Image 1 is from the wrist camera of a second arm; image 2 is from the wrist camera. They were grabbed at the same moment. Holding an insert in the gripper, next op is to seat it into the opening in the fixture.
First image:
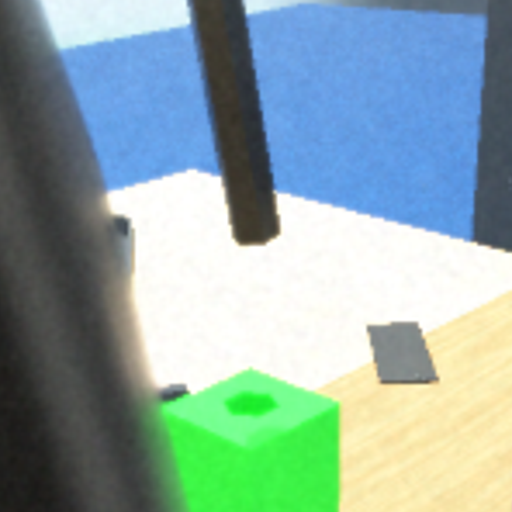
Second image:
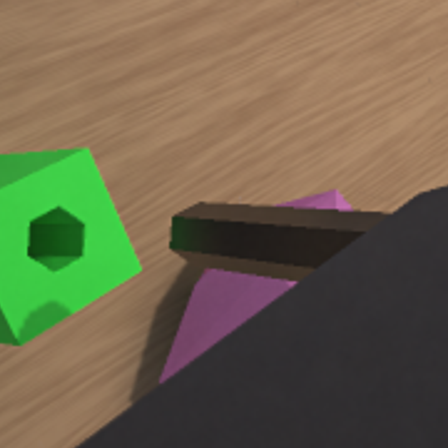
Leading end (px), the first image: (256, 236)
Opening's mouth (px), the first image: (250, 403)
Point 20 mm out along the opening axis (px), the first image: (248, 317)
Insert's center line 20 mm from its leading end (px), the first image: (240, 142)
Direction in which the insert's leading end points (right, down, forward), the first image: [0.22, 0.84, 0.50]
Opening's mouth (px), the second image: (57, 239)
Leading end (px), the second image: (196, 233)
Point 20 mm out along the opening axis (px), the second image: (121, 241)
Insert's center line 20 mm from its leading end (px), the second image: (262, 240)
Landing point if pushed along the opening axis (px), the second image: (71, 232)
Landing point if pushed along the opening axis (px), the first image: (260, 398)

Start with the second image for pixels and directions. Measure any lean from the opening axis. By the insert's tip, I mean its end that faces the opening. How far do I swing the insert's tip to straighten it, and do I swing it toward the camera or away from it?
9°, toward the camera

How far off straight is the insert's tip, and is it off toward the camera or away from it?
9°, away from the camera

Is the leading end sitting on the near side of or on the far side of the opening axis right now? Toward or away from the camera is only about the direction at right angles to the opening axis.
Far side

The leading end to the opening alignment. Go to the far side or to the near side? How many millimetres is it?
3 mm to the near side

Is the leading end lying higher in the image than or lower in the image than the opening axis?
Higher

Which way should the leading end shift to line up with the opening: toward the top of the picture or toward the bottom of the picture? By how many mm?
1 mm down
